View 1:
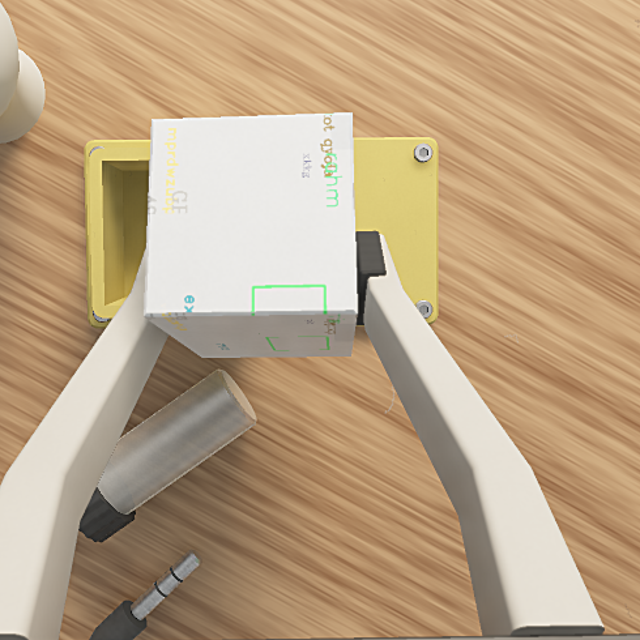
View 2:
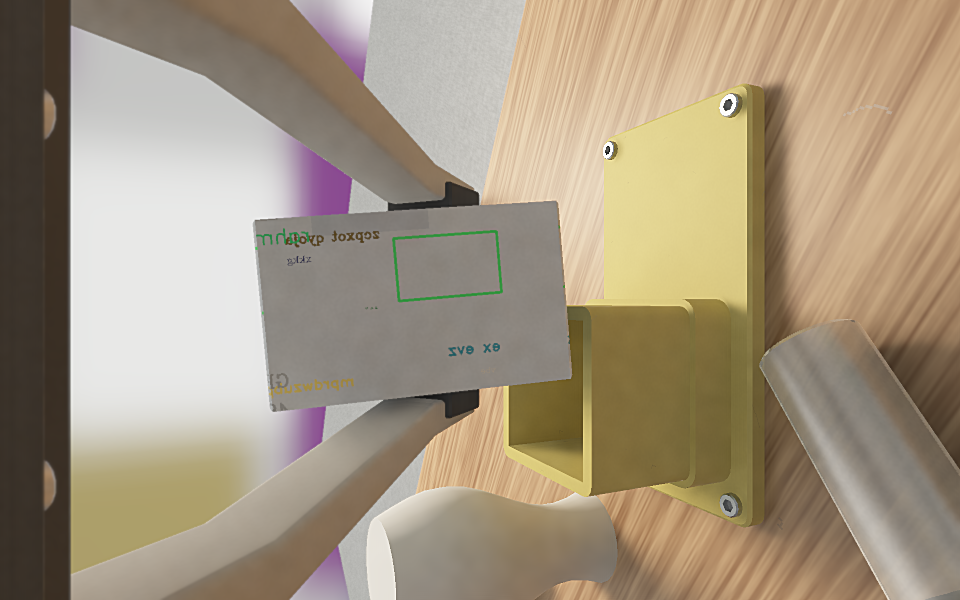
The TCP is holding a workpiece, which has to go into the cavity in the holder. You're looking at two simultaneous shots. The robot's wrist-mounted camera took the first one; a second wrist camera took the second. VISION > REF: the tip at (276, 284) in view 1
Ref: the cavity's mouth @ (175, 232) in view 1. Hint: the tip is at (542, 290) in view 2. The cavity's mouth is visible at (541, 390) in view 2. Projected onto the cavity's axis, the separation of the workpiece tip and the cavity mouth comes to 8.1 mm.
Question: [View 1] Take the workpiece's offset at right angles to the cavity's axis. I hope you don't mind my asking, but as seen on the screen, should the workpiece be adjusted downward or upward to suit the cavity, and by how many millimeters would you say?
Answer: Upward, 14 mm

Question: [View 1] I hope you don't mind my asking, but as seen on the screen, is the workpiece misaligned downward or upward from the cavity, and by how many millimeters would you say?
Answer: Downward, 14 mm

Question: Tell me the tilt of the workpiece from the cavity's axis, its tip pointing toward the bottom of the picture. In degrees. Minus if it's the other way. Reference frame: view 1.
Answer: 16

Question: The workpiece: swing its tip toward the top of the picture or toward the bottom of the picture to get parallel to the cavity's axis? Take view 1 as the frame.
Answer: up

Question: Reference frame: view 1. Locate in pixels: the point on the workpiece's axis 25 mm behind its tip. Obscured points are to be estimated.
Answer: (268, 262)

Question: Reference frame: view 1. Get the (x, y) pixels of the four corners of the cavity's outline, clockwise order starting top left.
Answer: (101, 160), (247, 159), (248, 304), (104, 305)

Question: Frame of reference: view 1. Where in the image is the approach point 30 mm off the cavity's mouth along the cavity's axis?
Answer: (160, 231)

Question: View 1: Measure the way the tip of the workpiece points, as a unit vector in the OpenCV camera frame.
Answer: [0.08, 0.23, 0.97]

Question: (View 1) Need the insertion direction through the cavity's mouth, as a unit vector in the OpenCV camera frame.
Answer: [-0.01, -0.05, 1.00]

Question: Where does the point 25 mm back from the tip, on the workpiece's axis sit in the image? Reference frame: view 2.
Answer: (444, 298)

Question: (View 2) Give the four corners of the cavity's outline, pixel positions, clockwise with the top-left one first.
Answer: (508, 316), (583, 320), (583, 482), (508, 445)

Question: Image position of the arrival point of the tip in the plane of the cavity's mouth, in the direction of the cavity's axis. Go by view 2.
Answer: (570, 290)

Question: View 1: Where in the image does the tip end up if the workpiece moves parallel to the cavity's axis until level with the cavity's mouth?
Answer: (276, 283)

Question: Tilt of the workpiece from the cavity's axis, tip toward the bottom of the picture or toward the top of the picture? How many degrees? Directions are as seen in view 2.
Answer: 4° up

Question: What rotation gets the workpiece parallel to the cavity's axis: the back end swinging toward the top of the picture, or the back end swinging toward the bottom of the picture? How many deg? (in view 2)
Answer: 4° up
